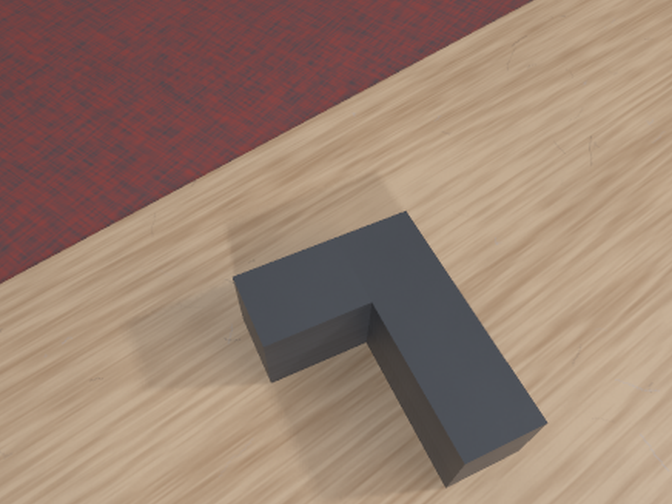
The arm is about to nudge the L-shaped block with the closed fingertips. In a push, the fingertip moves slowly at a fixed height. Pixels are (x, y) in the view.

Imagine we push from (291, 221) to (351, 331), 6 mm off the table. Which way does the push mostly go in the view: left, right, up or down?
down

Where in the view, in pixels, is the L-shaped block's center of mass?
(386, 332)

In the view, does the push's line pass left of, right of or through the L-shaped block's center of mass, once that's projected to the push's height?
Left of it

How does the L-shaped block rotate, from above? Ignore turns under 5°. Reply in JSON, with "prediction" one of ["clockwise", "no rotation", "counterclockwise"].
{"prediction": "counterclockwise"}
